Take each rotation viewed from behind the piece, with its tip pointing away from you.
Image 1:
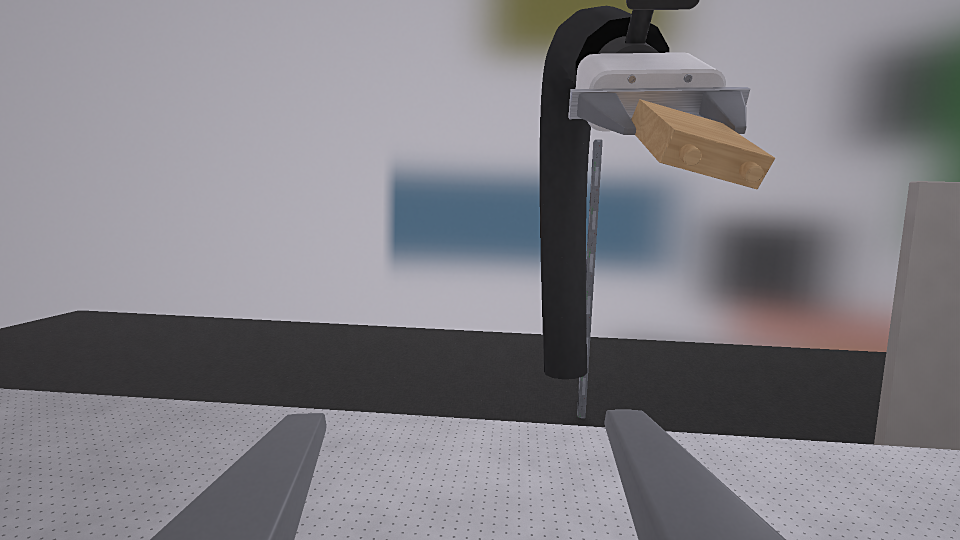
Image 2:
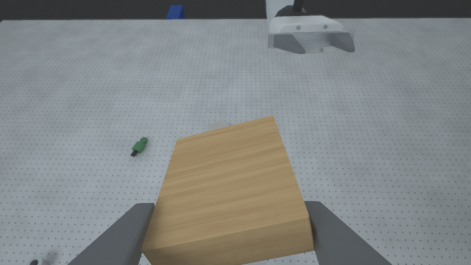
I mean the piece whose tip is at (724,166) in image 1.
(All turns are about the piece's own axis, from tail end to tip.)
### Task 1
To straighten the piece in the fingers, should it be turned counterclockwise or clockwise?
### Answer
clockwise

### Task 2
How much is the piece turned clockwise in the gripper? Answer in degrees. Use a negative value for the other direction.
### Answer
-16
